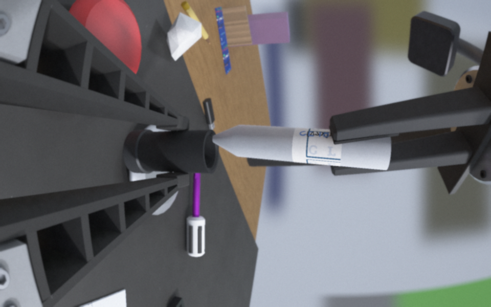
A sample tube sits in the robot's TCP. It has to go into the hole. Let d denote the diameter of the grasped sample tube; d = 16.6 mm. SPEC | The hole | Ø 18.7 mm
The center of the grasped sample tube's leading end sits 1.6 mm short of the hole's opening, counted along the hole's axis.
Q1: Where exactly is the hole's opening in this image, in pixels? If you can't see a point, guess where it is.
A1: (211, 151)

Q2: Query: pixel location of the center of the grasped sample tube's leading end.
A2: (214, 138)

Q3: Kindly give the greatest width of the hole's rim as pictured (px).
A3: 34 px

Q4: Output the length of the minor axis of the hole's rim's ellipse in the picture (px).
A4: 12 px

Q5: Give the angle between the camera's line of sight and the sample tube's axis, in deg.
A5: 61°

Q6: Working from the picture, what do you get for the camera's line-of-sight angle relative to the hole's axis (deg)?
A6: 69°

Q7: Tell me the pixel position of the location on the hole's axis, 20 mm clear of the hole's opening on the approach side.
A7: (247, 151)

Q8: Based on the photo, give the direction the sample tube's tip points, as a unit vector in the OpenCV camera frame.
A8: [-0.93, -0.08, 0.36]

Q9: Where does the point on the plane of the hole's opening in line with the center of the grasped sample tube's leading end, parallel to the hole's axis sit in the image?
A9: (211, 138)

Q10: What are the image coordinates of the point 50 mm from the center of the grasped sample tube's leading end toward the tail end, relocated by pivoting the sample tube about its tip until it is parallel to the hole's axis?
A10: (307, 137)

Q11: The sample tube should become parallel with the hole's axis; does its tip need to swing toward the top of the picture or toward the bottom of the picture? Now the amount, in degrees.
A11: down, 4°

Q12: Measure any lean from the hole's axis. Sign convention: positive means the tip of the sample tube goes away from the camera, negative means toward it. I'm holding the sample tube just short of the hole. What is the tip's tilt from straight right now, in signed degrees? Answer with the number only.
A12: 8

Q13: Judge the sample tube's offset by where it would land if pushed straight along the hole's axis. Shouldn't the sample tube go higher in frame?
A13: No

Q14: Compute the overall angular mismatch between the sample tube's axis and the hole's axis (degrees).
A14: 9°
